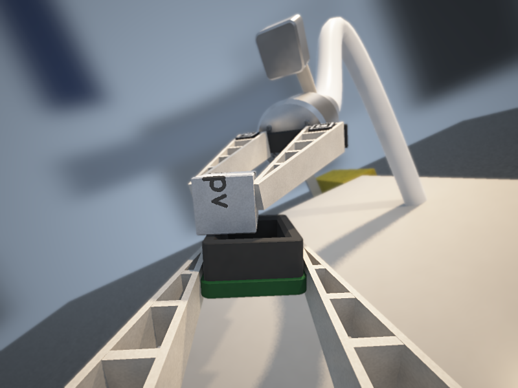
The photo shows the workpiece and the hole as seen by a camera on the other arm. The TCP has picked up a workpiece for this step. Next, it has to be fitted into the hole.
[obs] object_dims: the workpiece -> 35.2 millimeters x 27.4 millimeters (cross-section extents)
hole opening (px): (252, 225)
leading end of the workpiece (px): (231, 223)
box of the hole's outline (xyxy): [218, 216, 286, 238]
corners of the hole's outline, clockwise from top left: (227, 218), (276, 216), (286, 235), (218, 238)
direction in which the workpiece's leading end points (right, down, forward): [0.06, 0.99, 0.15]
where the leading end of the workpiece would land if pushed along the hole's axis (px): (232, 226)
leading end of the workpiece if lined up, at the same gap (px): (252, 223)
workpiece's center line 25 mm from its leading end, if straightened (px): (230, 177)

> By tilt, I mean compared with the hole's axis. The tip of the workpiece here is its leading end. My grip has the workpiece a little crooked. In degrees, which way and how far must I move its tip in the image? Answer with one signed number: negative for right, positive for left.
2°

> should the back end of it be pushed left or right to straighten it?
right

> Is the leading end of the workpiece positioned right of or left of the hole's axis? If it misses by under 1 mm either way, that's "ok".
left

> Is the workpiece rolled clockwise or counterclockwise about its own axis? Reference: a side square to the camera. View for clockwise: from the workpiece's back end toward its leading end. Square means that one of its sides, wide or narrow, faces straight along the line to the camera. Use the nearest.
clockwise

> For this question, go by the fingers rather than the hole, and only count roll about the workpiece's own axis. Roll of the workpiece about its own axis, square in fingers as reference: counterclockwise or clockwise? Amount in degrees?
counterclockwise, 26 degrees

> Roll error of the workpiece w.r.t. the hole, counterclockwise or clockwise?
clockwise

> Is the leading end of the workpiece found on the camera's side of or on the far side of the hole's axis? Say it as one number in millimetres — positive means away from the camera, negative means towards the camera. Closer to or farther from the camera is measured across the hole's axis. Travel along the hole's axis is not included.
1
